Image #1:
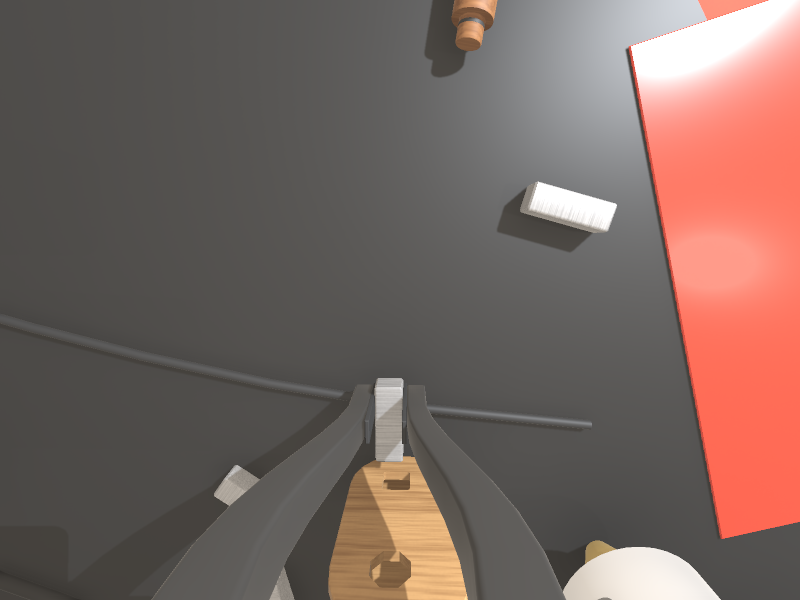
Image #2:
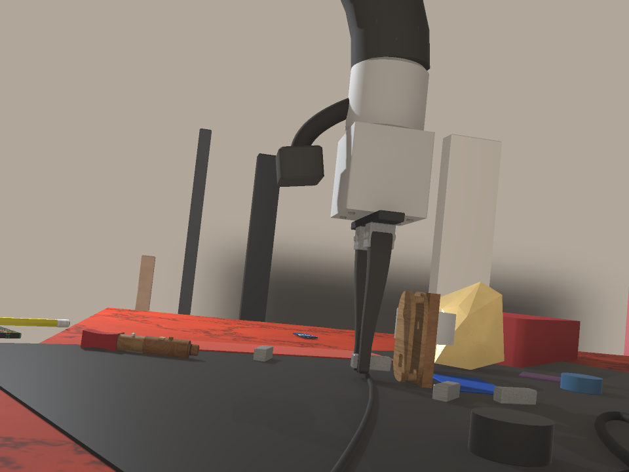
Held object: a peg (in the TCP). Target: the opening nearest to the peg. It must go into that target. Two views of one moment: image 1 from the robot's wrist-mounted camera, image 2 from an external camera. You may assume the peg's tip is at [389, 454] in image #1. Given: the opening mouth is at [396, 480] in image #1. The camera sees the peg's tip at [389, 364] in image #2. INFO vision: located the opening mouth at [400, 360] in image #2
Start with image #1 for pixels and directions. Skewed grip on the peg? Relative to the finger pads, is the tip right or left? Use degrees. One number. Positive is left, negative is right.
0
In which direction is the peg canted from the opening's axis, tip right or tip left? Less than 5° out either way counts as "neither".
neither
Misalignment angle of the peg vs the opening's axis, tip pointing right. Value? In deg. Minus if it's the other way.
0
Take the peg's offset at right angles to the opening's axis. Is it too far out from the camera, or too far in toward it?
Too far out from the camera, 3 mm.
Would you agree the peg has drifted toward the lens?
No
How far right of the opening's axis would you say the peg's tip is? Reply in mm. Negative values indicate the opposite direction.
-2
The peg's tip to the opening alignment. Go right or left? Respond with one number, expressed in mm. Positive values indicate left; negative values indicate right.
-2
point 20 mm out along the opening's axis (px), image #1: [395, 428]
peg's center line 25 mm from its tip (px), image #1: [389, 388]
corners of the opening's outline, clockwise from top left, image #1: [383, 471], [410, 472], [409, 490], [381, 489]
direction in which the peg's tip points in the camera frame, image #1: [0.00, 0.99, 0.16]
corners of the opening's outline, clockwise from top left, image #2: [399, 353], [402, 354], [401, 368], [398, 366]
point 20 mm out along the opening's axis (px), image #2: [373, 358]
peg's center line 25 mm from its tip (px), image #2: [355, 360]
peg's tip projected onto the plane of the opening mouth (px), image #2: [400, 365]
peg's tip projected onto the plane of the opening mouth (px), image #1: [390, 475]
